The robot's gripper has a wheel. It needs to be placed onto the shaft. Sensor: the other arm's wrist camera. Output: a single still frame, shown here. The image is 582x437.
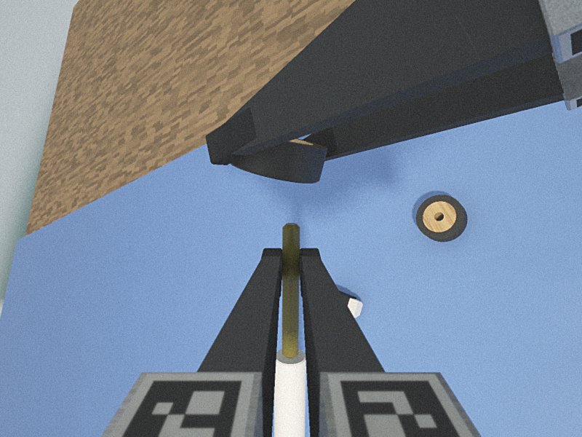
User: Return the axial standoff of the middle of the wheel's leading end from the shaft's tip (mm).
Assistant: 21.6 mm
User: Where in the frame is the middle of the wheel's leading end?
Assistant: (273, 170)
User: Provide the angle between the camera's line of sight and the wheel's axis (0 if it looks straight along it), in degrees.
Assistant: 81.2°
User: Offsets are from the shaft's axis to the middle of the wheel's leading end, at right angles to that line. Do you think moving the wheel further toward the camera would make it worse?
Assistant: No
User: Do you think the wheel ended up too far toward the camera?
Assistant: No
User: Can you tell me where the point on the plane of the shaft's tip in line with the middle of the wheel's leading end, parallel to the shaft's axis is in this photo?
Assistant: (273, 220)
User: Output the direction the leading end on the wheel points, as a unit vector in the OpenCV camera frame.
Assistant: [-0.22, 0.94, 0.27]
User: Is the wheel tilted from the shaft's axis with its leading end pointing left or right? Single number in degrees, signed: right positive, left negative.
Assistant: -12.2
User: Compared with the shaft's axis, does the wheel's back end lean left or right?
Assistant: right
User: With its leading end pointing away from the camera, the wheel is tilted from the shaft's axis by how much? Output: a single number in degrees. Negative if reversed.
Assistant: +5.9
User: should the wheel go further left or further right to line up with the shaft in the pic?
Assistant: further right
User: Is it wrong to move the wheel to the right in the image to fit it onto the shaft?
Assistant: No
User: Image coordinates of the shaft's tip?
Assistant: (291, 223)
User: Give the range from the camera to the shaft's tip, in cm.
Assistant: 14.6 cm
